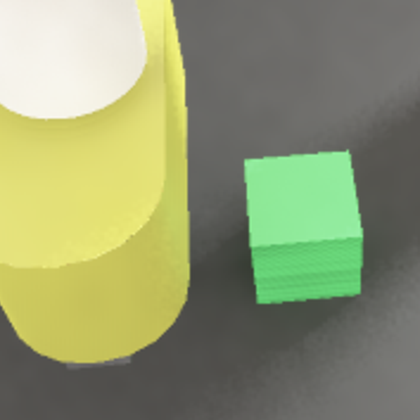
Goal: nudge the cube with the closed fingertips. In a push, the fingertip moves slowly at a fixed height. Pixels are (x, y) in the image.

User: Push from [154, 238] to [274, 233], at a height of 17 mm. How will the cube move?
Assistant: It slides along with almost no turn.
